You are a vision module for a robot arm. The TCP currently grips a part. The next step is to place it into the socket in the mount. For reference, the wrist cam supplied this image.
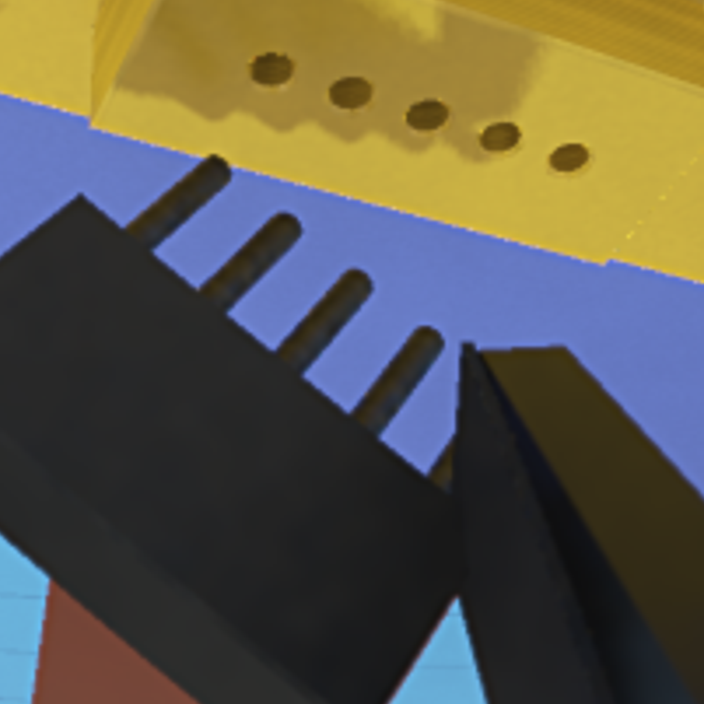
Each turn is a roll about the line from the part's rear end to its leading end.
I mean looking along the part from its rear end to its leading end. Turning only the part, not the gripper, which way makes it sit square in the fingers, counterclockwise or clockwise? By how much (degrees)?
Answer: Counterclockwise, 28°
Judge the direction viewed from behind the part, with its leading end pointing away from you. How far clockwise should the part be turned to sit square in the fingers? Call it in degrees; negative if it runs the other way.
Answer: -28
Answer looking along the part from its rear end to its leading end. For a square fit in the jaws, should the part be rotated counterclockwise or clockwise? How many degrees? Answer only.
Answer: Counterclockwise, 28°
